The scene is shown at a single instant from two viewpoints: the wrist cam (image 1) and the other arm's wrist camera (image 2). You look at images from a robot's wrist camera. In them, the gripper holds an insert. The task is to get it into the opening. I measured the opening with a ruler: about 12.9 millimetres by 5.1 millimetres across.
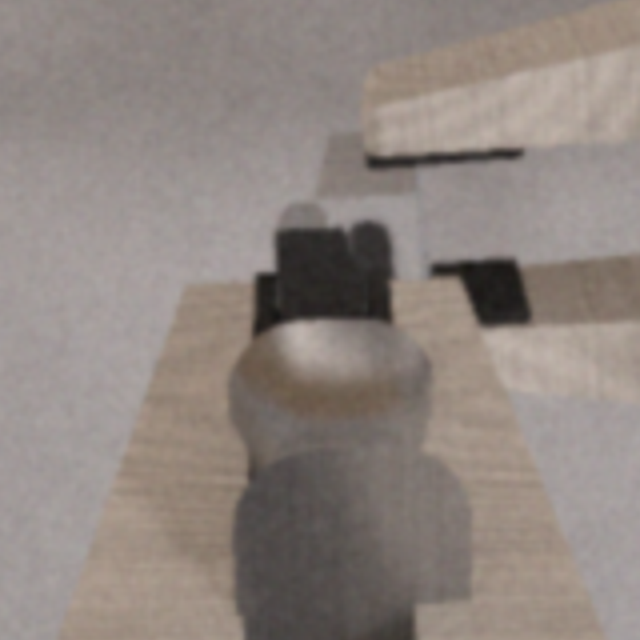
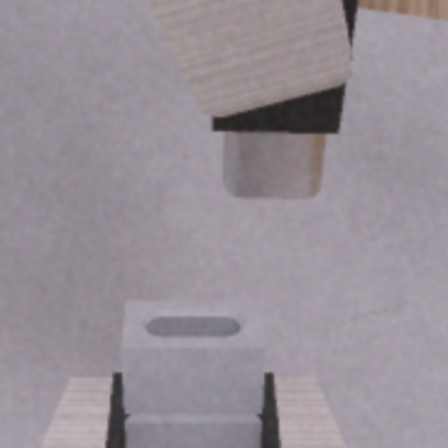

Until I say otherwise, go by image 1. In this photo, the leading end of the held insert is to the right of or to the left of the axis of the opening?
left
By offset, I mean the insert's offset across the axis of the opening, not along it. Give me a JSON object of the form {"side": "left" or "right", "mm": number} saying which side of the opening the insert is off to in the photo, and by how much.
{"side": "left", "mm": 7.3}
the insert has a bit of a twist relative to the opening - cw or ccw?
cw
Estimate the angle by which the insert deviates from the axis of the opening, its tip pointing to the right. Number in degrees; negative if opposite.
-8.7
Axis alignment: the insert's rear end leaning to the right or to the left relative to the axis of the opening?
right
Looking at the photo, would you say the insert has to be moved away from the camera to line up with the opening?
Yes
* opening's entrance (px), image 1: [370, 276]
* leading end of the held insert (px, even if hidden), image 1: [303, 258]
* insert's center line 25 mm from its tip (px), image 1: [321, 375]
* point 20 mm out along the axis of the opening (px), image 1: [359, 356]
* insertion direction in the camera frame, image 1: [0.11, -0.34, 0.93]
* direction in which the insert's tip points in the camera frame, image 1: [-0.05, -0.34, 0.94]
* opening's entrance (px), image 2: [193, 323]
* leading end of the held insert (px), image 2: [272, 188]
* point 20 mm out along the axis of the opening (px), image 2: [193, 191]
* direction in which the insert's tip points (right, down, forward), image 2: [0.02, 0.72, 0.70]
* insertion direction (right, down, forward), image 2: [0.00, 0.81, 0.58]
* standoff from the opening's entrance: 18.0 mm
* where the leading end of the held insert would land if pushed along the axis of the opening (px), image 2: [266, 303]
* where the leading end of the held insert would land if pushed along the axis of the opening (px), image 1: [319, 193]
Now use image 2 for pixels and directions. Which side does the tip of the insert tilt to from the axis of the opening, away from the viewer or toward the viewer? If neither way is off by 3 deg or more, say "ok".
away
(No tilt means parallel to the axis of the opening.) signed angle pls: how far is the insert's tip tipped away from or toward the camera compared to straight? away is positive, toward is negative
+8.8°
